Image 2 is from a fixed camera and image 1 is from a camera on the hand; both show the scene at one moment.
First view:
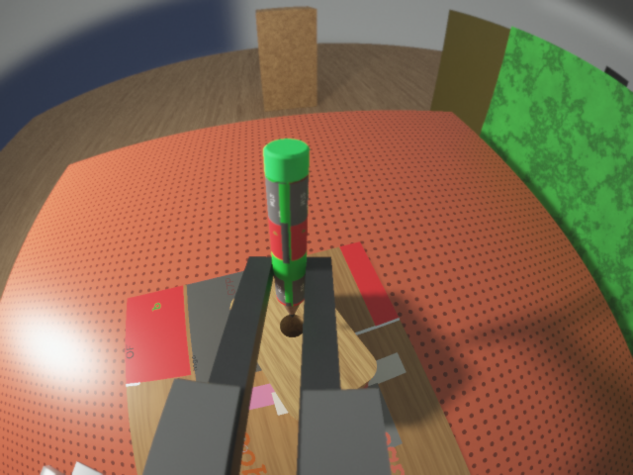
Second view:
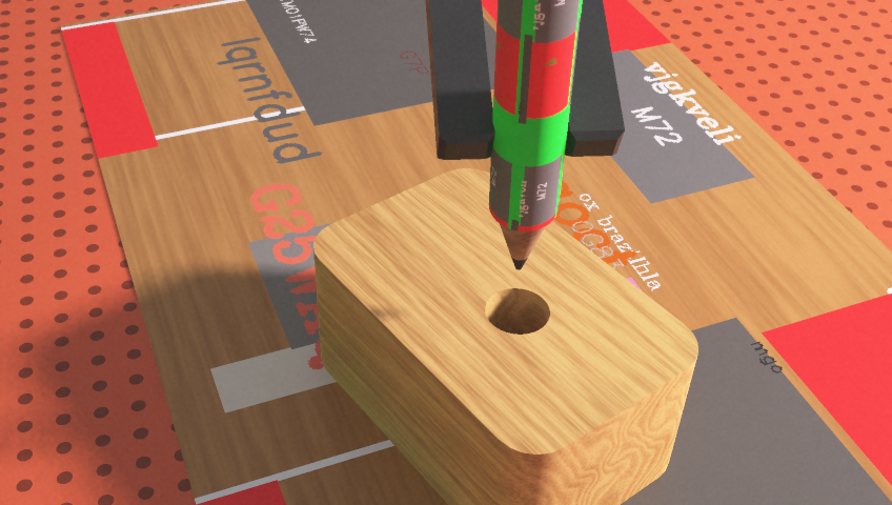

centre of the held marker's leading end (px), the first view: [292, 316]
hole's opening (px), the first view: [292, 325]
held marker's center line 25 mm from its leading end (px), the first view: [290, 292]
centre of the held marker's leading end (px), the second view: [518, 267]
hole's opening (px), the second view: [517, 310]
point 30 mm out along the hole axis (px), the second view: [526, 226]
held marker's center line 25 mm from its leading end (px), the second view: [523, 201]
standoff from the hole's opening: 16 mm
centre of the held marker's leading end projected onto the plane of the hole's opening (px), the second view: [514, 310]
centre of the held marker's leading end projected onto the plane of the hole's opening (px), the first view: [293, 325]
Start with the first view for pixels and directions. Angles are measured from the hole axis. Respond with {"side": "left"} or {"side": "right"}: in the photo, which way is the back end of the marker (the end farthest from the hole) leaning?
{"side": "right"}
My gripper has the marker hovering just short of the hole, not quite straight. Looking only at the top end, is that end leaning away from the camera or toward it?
Away from the camera.
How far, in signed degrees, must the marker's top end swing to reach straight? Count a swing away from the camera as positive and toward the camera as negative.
-7°
